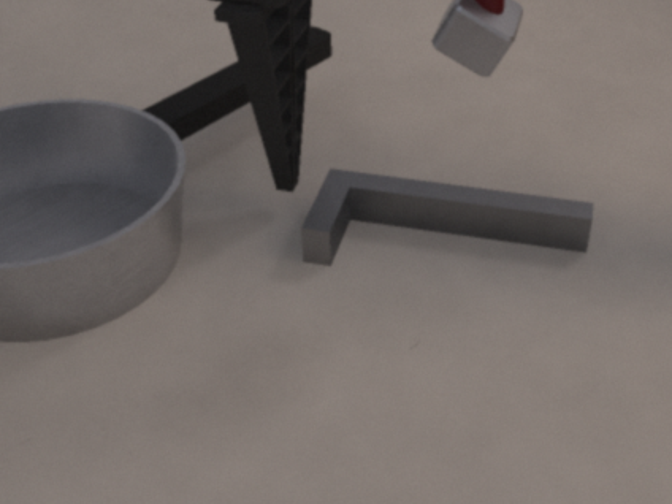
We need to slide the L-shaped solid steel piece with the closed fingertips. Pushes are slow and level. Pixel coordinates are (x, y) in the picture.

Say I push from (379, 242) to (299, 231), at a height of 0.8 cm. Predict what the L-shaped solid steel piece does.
It slides, and turns clockwise by about 5° (seen from above).
